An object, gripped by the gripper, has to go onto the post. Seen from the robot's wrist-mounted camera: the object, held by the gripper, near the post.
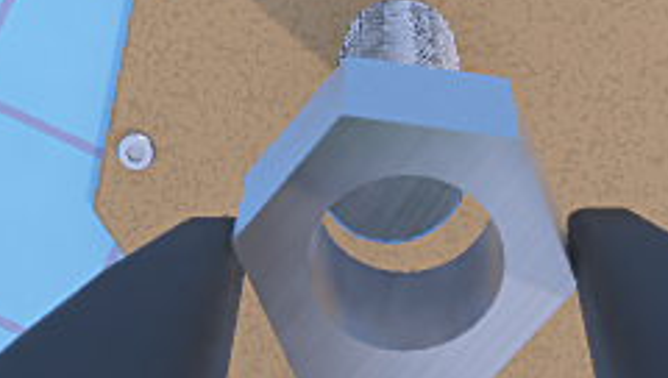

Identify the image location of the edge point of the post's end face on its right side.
(464, 172)
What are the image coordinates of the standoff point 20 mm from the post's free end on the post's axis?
(385, 232)
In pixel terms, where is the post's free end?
(390, 168)
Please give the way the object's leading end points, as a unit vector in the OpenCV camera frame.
[-0.05, -0.30, 0.95]
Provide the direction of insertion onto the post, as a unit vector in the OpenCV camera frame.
[-0.03, -0.12, 0.99]
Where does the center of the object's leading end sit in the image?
(405, 192)
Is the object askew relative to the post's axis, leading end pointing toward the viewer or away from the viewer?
Toward
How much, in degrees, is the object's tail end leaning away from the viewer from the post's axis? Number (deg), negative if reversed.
10
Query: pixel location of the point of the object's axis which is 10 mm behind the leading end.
(406, 244)
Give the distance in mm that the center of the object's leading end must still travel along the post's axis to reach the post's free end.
5.2 mm
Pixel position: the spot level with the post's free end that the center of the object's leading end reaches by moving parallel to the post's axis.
(406, 177)
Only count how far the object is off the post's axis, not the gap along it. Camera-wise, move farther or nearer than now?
Nearer
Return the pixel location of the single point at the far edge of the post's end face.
(386, 241)
